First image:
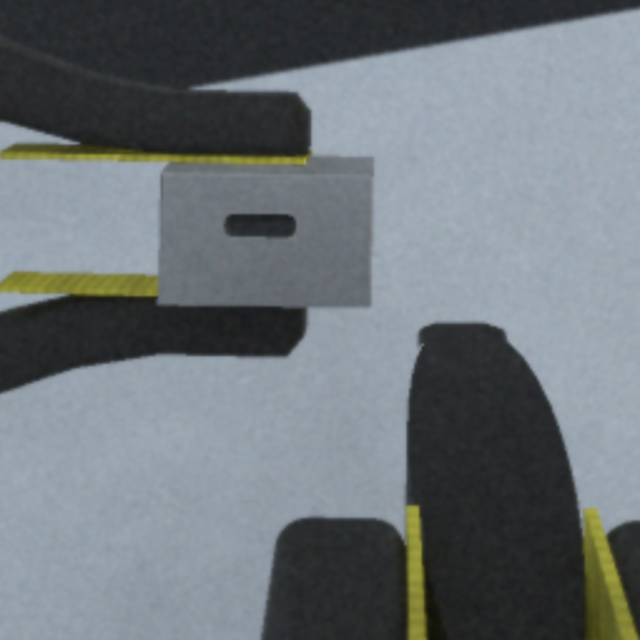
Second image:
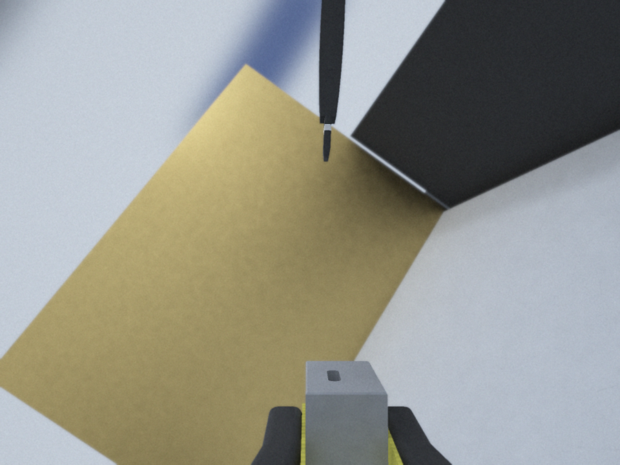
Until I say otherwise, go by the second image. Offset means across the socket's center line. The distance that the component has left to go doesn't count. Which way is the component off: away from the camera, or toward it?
away
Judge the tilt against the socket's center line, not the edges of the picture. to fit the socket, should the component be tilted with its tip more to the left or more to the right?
right
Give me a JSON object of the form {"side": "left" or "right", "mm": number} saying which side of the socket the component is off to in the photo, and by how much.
{"side": "left", "mm": 1.7}
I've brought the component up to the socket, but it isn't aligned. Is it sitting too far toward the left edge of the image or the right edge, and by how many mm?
The left edge, 1.7 mm
